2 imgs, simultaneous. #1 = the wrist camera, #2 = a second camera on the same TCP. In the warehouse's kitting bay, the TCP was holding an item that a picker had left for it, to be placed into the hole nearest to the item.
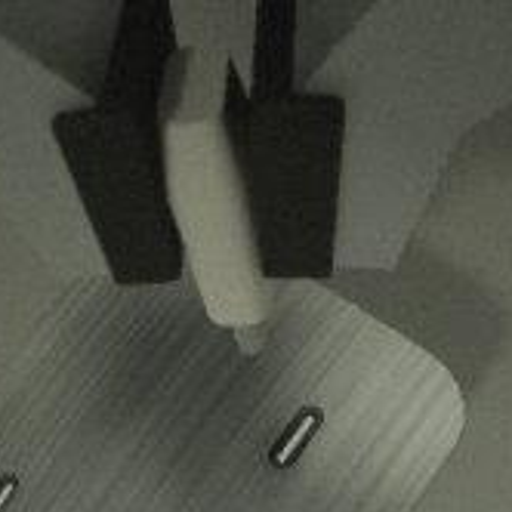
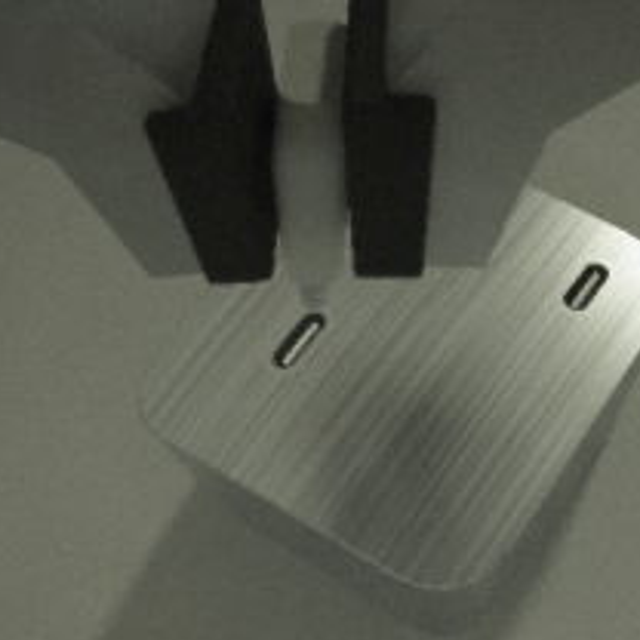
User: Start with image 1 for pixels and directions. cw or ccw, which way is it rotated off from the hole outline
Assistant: ccw

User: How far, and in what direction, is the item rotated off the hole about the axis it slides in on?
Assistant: 33 degrees counterclockwise

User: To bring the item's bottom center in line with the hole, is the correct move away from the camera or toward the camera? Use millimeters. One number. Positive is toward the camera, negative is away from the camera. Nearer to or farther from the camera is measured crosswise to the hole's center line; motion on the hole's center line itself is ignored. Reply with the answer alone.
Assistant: 4.3

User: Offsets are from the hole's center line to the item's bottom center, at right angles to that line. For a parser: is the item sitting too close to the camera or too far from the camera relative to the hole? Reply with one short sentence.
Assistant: It is too far from the camera.

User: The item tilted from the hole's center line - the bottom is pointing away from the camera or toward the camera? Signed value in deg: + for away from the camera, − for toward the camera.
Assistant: -5

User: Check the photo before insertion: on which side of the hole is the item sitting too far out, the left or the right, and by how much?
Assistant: The left, 6.2 mm

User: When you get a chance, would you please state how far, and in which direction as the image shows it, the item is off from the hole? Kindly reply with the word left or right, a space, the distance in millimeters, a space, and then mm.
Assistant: left 6.2 mm

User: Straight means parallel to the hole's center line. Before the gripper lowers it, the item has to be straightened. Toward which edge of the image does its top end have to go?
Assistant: Right

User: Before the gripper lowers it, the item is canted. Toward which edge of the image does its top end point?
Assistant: Left

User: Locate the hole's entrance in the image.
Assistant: (296, 436)

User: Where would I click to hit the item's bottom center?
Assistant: (253, 318)

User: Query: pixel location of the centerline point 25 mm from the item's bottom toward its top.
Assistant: (203, 120)

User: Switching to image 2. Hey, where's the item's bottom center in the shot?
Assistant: (315, 273)

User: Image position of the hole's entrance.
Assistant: (299, 339)

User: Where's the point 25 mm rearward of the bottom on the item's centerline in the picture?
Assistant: (314, 93)

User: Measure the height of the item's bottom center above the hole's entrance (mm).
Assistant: 19.9 mm

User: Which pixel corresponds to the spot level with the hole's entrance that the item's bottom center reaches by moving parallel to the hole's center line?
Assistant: (344, 372)

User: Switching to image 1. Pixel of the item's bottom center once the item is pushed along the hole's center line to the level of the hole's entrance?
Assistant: (248, 395)
